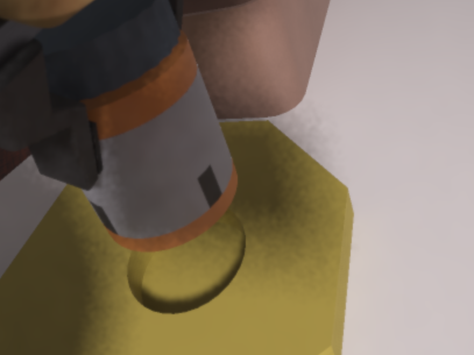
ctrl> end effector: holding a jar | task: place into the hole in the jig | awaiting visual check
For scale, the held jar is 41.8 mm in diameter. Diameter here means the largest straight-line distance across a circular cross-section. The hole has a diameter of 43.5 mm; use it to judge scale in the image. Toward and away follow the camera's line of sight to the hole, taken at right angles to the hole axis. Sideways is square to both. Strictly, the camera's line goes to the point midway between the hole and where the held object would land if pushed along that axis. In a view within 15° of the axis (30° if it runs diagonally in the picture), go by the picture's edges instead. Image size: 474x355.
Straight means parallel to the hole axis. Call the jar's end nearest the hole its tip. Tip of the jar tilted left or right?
Left
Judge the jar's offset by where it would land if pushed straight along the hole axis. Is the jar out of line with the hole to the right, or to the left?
right
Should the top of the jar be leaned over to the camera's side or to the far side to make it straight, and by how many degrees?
To the camera's side, 2 degrees.
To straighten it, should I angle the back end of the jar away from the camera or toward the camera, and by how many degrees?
Toward the camera, 2 degrees
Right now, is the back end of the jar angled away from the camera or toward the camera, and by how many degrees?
Away from the camera, 2 degrees
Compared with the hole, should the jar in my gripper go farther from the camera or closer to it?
It should go farther from the camera.
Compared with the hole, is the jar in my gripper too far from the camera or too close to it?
It's too close to the camera.
